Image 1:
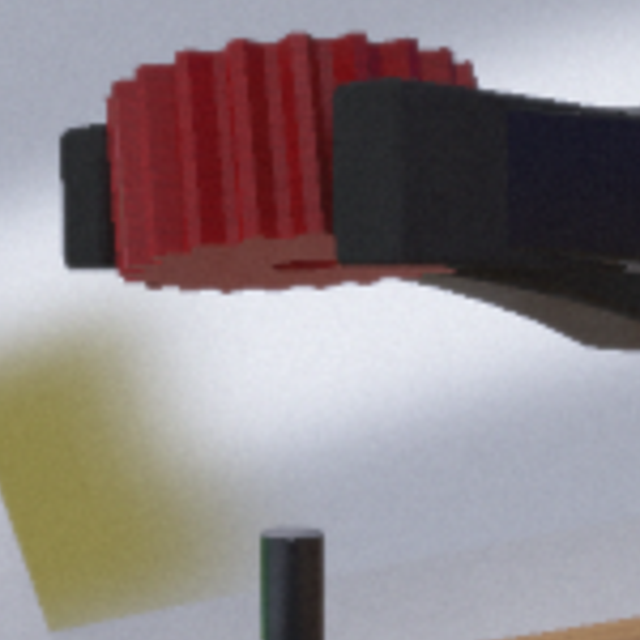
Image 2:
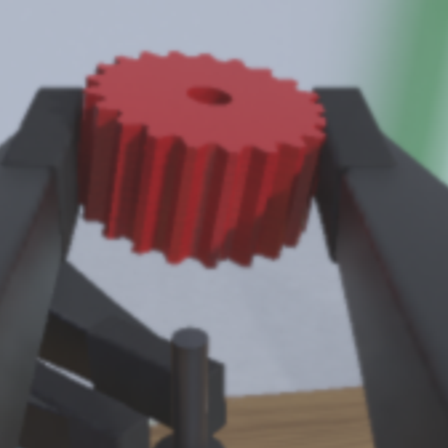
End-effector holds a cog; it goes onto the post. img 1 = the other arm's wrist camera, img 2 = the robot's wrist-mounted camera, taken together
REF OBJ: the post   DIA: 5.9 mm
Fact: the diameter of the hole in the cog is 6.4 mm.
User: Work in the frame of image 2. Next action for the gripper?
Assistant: Tilt the cog's rear end 9 degrees to the left and 3 degrees further from the camera, pivoting on its leading end. Shift the cog 2.0 mm further from the camera. Then slide it straight on.
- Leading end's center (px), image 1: (305, 265)
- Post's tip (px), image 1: (292, 532)
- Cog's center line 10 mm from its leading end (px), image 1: (297, 158)
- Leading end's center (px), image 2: (190, 203)
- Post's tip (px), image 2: (190, 337)
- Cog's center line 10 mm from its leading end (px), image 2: (201, 140)
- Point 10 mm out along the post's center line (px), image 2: (190, 283)
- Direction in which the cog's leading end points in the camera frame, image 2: [-0.12, 0.90, 0.42]
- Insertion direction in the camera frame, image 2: [0.03, 0.93, 0.36]
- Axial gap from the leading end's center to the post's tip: 24.5 mm
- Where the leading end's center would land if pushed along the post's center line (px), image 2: (190, 344)
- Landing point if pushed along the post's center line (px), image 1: (308, 530)
